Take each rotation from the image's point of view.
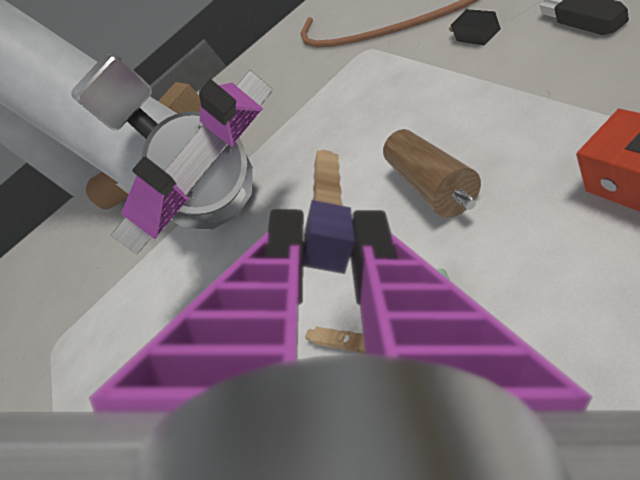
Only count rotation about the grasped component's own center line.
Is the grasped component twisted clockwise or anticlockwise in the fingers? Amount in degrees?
11° clockwise
